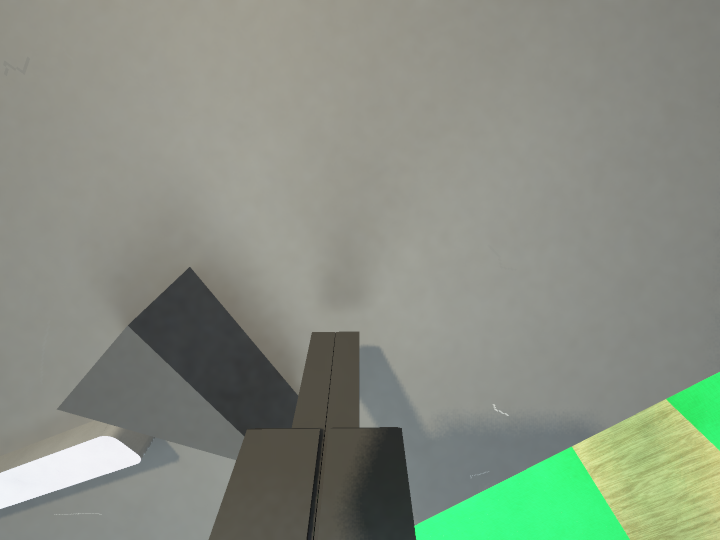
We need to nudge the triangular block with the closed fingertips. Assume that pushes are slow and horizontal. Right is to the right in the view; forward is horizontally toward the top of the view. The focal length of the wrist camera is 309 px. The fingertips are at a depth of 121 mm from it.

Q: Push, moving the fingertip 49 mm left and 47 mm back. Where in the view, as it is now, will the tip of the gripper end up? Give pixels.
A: [233, 419]

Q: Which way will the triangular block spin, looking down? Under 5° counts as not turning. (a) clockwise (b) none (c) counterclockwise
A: a
